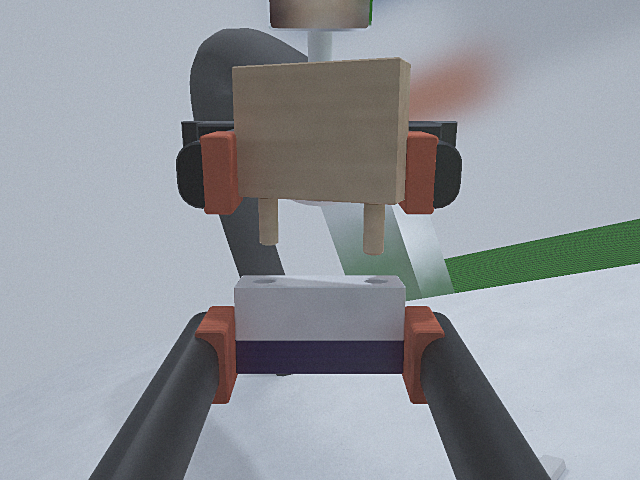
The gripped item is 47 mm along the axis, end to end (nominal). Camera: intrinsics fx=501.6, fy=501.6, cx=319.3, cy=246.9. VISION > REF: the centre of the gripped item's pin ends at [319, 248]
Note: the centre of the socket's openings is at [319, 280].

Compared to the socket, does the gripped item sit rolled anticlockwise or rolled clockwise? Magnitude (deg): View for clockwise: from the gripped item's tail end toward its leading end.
clockwise, 22.5 degrees
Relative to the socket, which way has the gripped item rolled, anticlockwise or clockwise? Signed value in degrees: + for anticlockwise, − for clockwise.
-22.5
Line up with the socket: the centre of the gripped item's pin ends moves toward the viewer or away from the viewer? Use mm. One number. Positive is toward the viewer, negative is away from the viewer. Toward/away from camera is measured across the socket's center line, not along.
0
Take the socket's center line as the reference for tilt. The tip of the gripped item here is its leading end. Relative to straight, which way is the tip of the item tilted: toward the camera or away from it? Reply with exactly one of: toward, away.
away
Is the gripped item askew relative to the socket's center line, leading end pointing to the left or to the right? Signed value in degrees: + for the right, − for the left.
0.0
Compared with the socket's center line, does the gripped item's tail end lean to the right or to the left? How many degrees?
0.0 degrees
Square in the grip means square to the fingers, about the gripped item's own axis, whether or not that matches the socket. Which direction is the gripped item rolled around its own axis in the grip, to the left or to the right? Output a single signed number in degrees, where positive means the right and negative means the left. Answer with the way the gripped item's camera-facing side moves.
-22.5
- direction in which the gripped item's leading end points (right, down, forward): [0.00, 0.98, 0.22]
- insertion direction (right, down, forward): [0.00, 0.99, 0.15]
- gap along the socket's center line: 9 mm
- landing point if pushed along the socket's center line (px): [319, 280]
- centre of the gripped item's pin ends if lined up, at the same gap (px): [319, 248]
